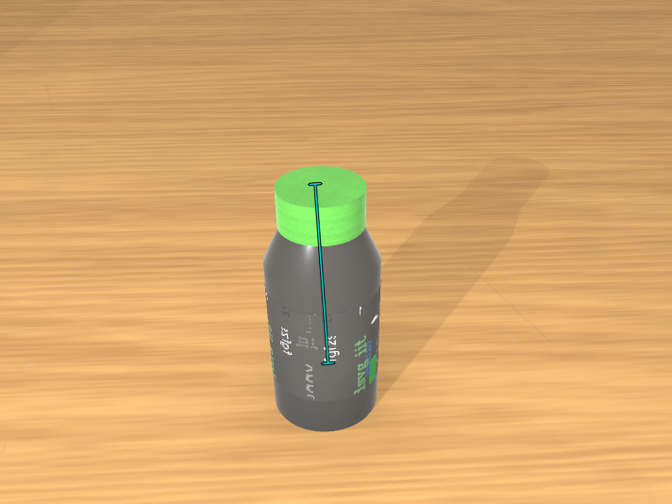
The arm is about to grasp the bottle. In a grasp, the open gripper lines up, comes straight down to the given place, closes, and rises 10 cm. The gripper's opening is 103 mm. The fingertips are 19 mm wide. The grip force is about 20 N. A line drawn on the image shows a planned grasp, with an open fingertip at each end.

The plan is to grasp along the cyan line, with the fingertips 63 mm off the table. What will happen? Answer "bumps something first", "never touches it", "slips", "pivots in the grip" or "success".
success
